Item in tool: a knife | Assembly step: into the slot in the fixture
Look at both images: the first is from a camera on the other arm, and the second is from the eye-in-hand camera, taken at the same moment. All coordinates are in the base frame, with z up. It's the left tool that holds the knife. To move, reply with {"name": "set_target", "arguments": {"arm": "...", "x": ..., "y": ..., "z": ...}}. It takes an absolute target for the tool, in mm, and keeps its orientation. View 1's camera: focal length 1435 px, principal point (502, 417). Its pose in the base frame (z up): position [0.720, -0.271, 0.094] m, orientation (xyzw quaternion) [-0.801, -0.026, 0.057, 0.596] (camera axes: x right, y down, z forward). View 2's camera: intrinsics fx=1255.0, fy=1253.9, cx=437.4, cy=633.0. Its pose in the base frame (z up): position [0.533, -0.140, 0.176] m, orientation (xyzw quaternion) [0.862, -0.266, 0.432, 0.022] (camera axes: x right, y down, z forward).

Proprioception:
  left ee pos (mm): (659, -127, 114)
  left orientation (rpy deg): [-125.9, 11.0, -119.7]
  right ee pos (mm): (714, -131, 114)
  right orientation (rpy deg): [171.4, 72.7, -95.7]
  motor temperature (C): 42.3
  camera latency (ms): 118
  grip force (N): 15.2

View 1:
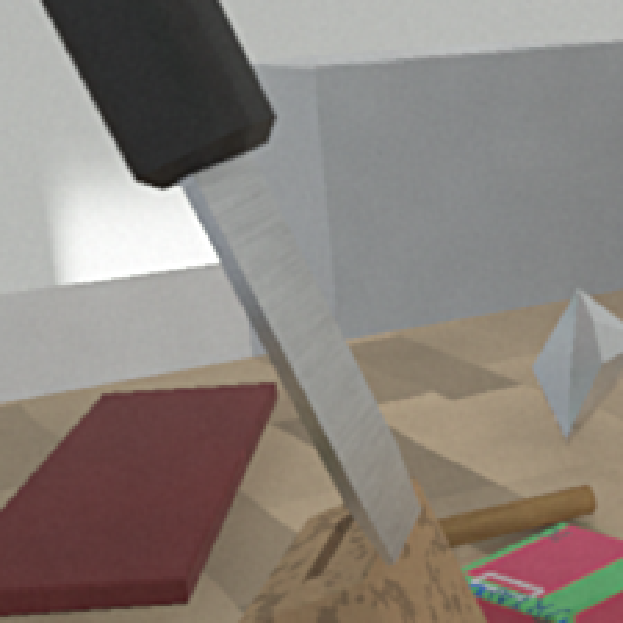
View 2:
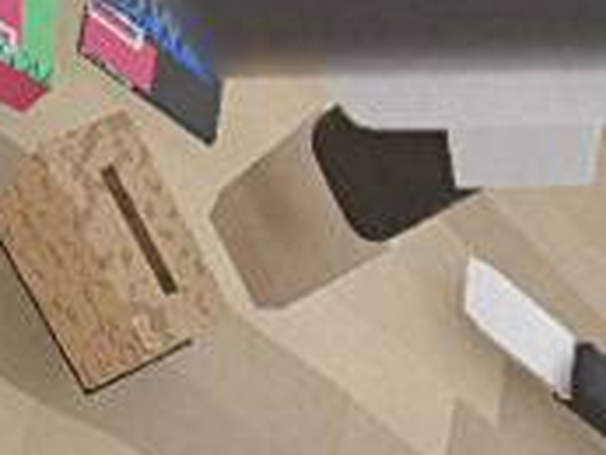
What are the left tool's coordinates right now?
(659, -127, 114)
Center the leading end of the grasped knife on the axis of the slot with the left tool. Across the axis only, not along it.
{"name": "set_target", "arguments": {"arm": "left", "x": 648, "y": -117, "z": 110}}
